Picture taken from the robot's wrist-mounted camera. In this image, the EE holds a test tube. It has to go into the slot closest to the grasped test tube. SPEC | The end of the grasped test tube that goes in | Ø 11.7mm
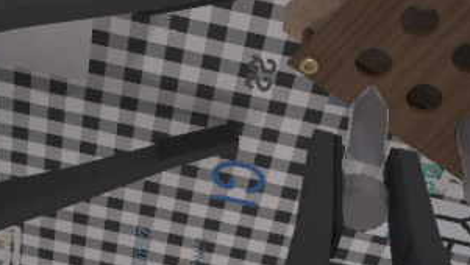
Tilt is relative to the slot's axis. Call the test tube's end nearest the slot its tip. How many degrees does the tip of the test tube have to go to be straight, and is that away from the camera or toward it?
2°, toward the camera

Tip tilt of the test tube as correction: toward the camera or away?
As correction, the tip should be tilted 2° toward the camera.

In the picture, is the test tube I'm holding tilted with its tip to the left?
No

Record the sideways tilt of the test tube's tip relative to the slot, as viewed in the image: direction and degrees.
Right, 5°

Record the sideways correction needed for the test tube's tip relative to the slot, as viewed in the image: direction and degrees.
Left, 5°

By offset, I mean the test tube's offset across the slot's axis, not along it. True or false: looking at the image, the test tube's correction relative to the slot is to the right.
True
